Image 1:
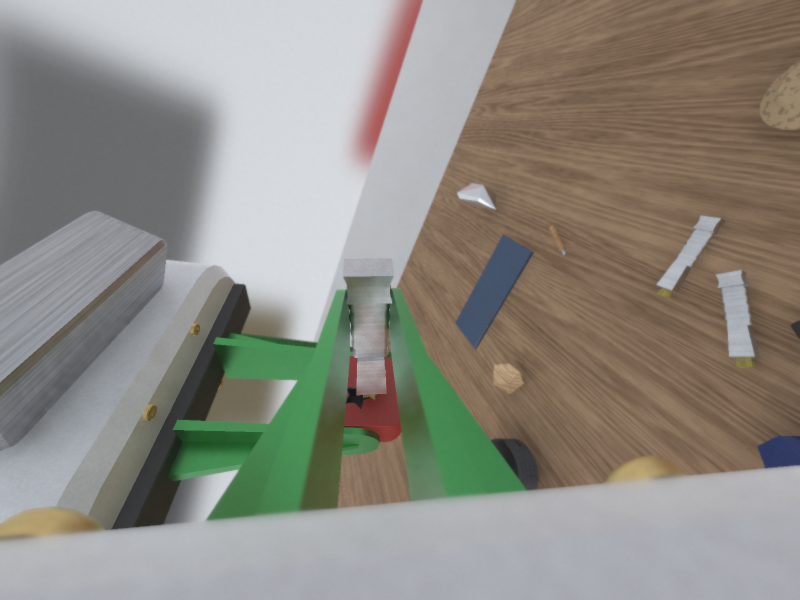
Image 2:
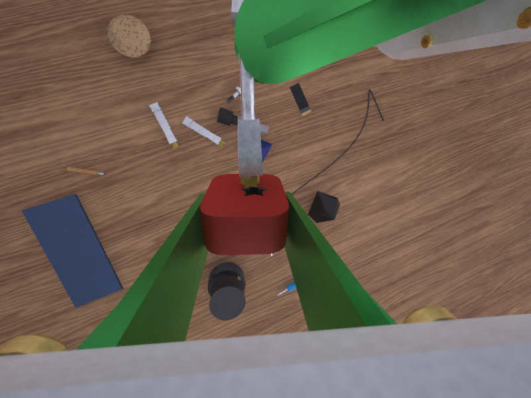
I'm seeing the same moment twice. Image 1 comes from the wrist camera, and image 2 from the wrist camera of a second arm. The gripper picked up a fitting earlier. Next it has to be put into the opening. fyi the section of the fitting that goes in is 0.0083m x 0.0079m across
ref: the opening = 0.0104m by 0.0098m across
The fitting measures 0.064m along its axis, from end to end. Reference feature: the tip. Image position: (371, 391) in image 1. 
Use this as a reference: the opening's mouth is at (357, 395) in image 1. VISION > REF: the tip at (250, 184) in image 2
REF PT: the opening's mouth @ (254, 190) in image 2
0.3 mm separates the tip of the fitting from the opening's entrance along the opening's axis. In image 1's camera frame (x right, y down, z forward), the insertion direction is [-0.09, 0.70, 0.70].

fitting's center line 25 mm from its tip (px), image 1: (370, 355)
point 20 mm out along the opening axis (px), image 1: (357, 368)
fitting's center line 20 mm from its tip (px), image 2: (248, 136)
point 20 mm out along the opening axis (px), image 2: (253, 140)
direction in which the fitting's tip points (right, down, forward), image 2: [0.00, 0.87, 0.49]
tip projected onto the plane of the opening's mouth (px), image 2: (250, 185)
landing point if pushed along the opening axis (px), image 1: (371, 392)
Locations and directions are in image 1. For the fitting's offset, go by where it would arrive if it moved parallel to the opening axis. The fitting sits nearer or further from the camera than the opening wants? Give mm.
Further, 1.2 mm.
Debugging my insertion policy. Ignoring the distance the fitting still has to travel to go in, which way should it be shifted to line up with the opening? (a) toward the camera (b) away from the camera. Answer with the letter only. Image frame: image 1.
a
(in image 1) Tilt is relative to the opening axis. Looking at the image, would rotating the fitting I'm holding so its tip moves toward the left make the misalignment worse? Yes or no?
No
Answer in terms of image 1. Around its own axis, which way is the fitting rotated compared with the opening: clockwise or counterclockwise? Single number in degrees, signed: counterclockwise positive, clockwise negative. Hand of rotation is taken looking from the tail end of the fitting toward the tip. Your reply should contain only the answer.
4
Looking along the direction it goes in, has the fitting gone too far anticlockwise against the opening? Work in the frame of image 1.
Yes
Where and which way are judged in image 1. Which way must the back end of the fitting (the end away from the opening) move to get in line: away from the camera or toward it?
Toward it
